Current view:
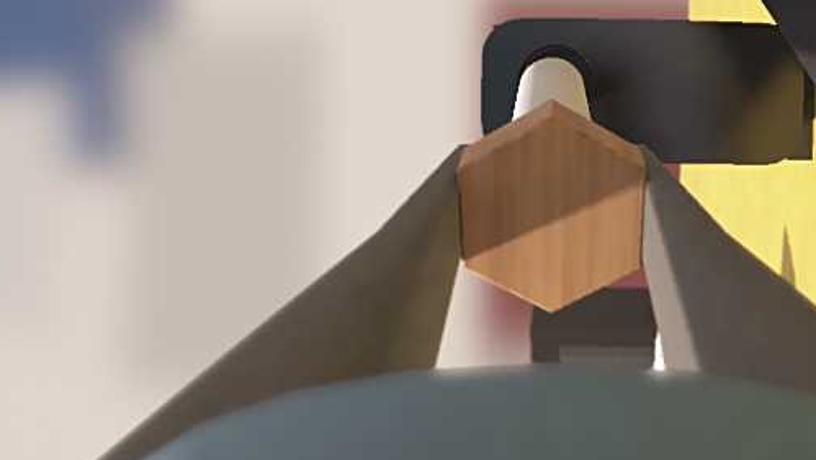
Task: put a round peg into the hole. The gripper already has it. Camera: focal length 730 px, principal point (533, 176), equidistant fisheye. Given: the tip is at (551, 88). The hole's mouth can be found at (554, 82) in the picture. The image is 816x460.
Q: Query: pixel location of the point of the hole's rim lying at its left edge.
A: (516, 82)
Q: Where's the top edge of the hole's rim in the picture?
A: (554, 43)
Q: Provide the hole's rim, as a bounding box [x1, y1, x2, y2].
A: [516, 44, 593, 120]
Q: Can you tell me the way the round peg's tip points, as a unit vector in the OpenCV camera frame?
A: [0.02, -0.33, 0.94]
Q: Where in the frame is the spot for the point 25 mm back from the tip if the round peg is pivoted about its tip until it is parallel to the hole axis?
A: (546, 87)
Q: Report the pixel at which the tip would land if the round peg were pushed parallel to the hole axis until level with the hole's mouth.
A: (552, 88)
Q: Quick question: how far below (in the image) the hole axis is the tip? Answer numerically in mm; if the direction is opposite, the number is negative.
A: 1.9
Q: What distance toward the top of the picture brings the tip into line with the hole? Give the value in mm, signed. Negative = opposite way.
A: 1.9
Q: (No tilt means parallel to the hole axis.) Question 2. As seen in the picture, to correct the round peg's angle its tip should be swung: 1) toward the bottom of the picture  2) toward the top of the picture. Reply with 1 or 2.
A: 1
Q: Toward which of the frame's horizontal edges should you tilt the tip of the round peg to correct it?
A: Toward the bottom edge
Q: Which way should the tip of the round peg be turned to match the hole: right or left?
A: Right
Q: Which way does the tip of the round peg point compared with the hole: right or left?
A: Left
